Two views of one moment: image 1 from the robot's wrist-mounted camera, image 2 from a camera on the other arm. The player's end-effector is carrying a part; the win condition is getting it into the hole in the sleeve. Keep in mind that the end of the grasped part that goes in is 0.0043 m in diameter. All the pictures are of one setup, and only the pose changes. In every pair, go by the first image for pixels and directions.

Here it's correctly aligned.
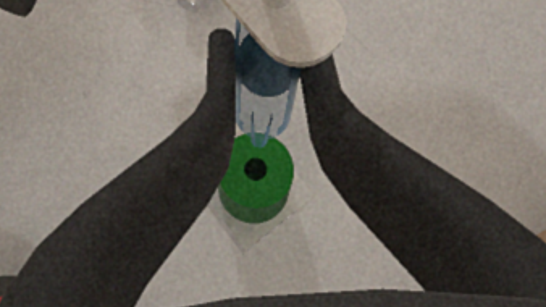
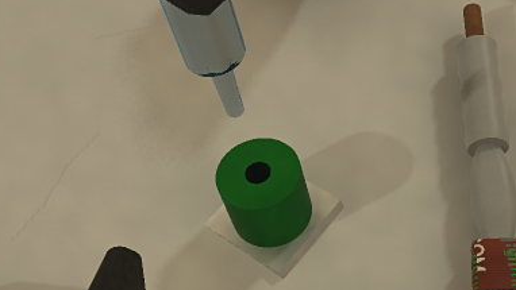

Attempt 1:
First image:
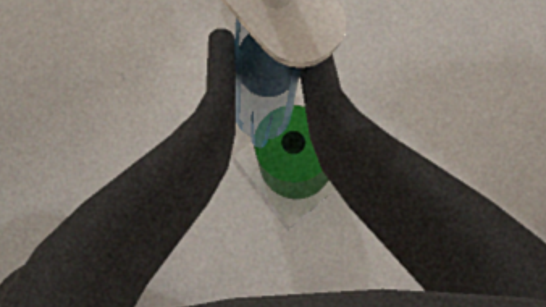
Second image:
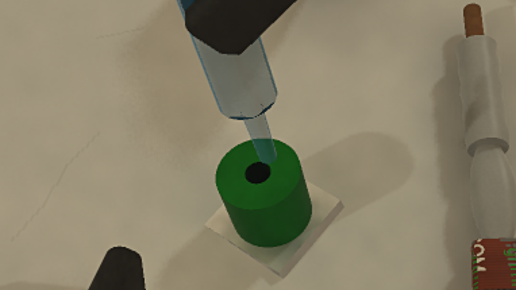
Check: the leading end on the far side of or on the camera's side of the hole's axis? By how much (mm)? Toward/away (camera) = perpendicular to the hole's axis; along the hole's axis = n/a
Camera's side, 2.4 mm
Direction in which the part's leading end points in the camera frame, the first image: [0.00, 0.50, 0.86]

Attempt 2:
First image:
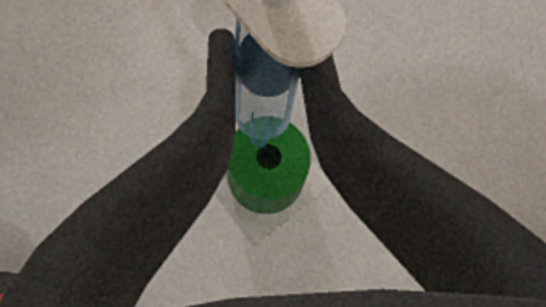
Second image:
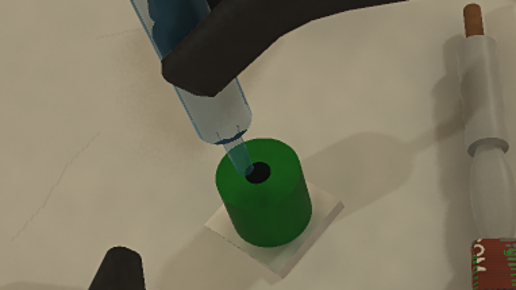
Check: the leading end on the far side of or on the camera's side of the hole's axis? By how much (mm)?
Far side, 1.6 mm
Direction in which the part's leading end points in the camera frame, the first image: [0.00, 0.50, 0.86]

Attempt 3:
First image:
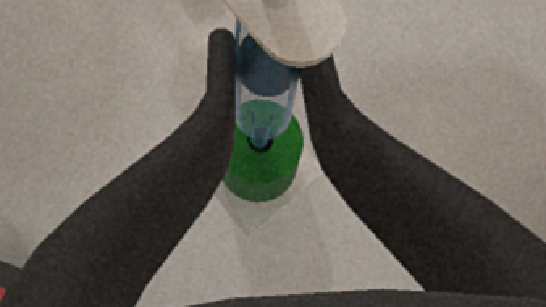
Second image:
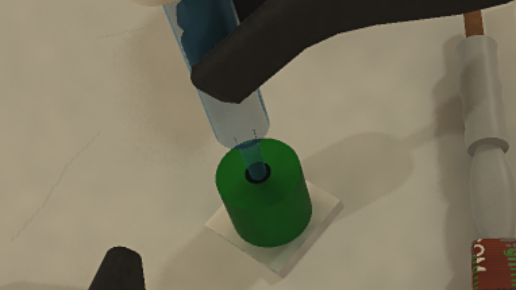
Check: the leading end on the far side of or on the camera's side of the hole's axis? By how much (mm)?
Camera's side, 0.1 mm
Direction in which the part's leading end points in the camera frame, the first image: [0.00, 0.50, 0.86]

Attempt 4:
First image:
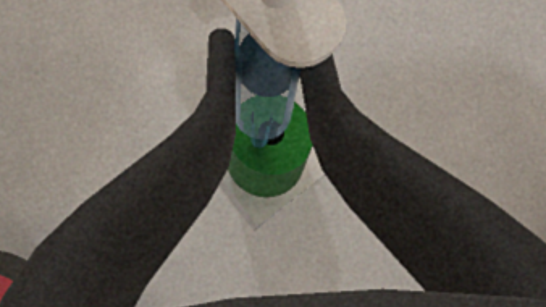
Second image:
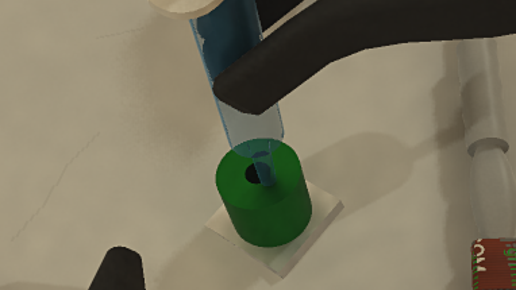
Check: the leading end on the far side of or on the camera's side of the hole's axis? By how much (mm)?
Camera's side, 2.3 mm
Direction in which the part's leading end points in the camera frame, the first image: [0.00, 0.50, 0.86]
